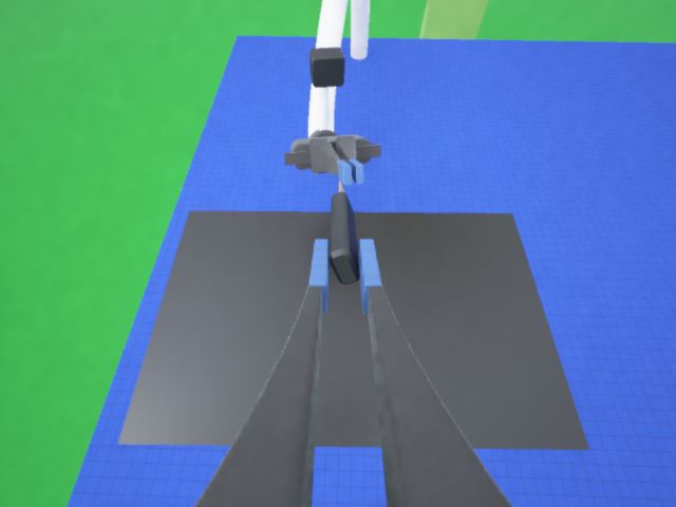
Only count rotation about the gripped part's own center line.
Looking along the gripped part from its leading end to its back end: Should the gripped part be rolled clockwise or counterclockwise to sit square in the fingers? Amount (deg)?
Counterclockwise, 21 degrees
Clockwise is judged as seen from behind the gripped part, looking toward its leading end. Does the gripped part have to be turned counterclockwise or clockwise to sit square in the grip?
Clockwise
